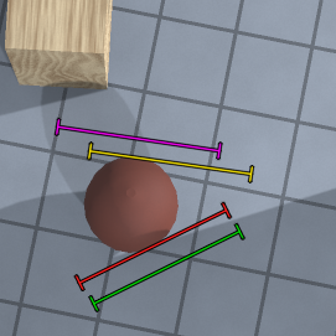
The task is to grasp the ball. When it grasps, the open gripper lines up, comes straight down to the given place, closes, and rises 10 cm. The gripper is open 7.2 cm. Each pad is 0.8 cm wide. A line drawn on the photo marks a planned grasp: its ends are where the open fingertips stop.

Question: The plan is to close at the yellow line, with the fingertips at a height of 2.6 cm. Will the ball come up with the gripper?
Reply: No.
